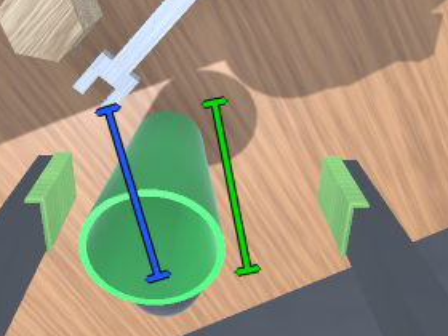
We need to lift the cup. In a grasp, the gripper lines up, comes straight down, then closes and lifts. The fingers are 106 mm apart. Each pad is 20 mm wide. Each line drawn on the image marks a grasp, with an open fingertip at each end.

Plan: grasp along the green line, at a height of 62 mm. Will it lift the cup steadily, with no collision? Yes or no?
No
